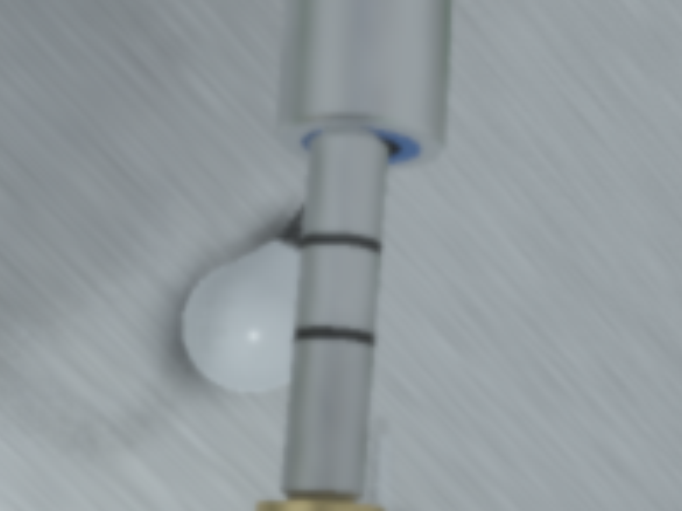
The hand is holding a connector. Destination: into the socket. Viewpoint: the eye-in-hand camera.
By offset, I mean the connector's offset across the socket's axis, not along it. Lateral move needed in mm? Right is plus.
1.0 mm

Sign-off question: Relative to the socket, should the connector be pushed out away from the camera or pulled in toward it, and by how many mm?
Out away from the camera, 6.3 mm

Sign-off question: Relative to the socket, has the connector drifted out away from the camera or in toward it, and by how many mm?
In toward the camera, 6.3 mm
